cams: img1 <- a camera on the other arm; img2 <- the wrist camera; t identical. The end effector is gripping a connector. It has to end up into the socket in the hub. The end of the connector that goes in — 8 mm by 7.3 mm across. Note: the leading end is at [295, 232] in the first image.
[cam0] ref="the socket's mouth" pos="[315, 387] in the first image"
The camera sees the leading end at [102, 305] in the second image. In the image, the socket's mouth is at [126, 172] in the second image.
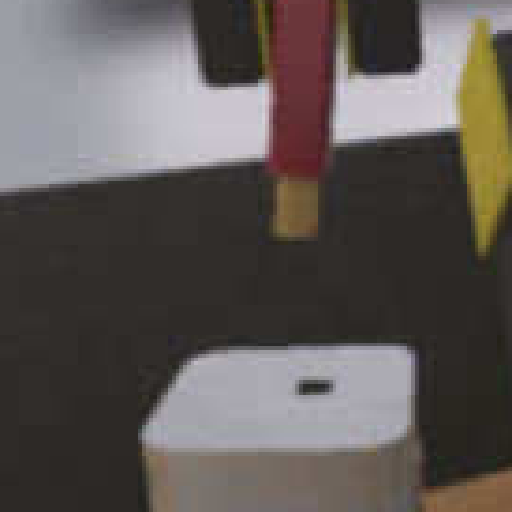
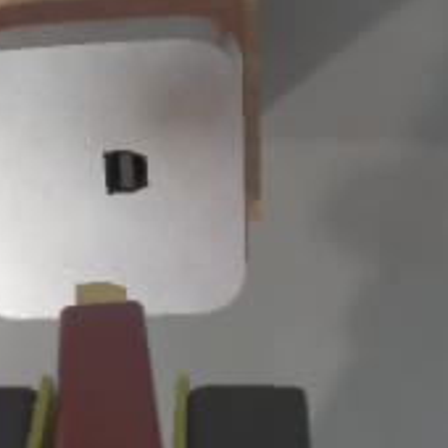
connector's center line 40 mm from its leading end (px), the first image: [308, 28]
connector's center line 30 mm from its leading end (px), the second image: [108, 422]
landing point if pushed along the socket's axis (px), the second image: [128, 210]
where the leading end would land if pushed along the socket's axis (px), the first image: [310, 401]
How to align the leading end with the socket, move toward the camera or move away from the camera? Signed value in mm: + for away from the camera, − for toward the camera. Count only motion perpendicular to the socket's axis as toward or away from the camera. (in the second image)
-7.1
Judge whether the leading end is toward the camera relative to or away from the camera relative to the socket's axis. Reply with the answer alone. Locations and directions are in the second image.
away
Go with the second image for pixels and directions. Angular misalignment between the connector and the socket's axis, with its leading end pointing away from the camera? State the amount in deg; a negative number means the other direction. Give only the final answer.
+3.3
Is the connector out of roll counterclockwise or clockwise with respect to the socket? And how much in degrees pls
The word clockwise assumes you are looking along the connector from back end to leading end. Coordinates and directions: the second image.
clockwise, 1.4°
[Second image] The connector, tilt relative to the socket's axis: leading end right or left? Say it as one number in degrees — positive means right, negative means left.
-8.2
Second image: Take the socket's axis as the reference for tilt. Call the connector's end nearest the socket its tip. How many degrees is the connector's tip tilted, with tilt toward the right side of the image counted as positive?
-8.2°
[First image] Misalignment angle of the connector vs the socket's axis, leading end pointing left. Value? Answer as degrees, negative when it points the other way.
+8.8
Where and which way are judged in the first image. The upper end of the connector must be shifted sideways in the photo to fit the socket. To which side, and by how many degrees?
Left, 8.8°
